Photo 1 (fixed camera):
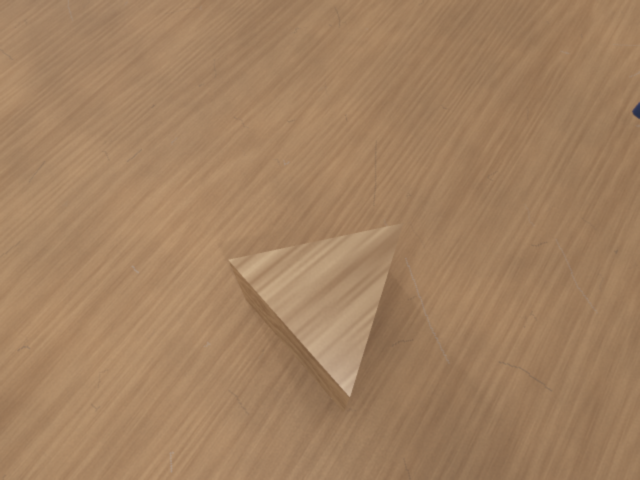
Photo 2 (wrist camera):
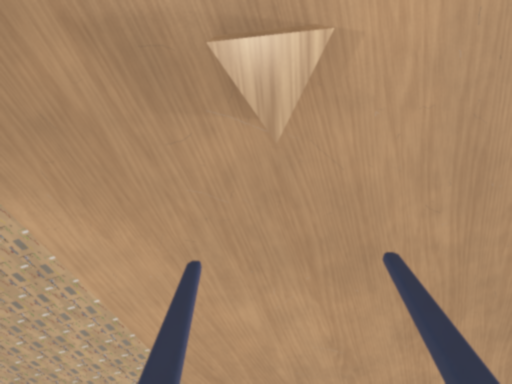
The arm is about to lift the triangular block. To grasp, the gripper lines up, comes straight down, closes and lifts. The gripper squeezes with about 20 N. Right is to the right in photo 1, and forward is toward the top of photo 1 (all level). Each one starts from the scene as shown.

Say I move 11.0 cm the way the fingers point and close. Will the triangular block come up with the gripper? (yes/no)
no

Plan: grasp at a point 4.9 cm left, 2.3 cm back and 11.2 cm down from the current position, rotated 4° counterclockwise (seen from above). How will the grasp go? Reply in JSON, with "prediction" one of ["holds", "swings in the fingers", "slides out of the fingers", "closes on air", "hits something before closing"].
{"prediction": "hits something before closing"}
